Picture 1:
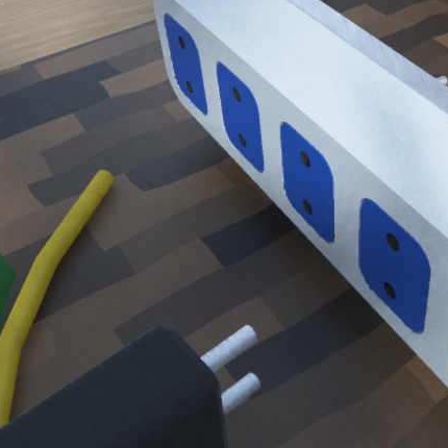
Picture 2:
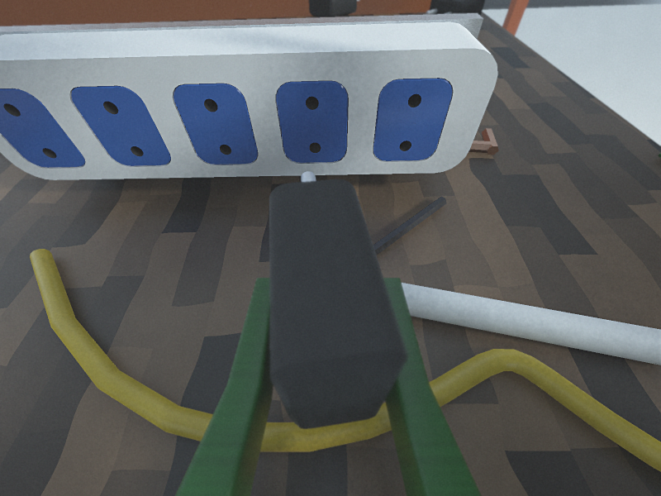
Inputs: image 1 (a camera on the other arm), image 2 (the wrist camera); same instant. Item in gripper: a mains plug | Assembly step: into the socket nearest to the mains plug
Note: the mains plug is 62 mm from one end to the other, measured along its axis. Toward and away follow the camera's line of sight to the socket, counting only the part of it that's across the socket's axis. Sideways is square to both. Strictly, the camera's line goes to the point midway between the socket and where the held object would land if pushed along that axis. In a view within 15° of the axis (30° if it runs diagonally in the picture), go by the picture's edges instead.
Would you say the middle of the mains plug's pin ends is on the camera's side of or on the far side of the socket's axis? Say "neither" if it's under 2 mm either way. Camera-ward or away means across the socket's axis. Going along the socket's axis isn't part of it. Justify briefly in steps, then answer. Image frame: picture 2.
Picture 2: tip at [309, 200], socket at [313, 126]
Picture 1: tip at [254, 356], socket at [391, 267]
Let g be the gap along the axis, d the offset away from picture 2's camera, and s the offset to the right in picture 2
s ≈ 0.2 mm
In picture 2 it looks 22.5 mm out along the axis: 0.47 g + 0.88 d = 22.5
In picture 1 it looks 38.3 mm out along the axis: 0.9 g + 0.39 d - 0.19 s = 38.3
Solving: g = 41.0 mm, d = 3.7 mm
Answer: Far side

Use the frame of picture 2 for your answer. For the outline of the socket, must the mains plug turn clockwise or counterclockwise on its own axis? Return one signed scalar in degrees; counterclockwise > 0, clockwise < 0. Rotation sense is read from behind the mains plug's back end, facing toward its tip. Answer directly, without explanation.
1

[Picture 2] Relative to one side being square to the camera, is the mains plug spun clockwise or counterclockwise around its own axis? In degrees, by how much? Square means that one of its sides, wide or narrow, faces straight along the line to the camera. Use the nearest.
4 deg clockwise

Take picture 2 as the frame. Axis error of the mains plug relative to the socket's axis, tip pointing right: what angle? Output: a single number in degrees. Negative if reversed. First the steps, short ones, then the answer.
Tip at [309, 200]
50 mm back along its center line: [331, 346]
If it were straight, that would be at [300, 351]
The difference has a component of 29.9 px right
At about 4.5 px/mm, that's 29.9 / 4.5 = 6.6 mm
Its back end leans asin(6.6 / 50) = 8° that way, so its tip points left
Answer: -8

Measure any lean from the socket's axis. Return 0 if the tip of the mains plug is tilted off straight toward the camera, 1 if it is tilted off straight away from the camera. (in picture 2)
1

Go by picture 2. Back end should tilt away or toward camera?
away
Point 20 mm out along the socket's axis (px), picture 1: [328, 304]
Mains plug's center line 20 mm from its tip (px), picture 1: [182, 410]
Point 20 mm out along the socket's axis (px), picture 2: [311, 154]
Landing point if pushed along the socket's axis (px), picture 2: [313, 135]
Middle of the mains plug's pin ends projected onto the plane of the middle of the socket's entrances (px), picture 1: [390, 275]
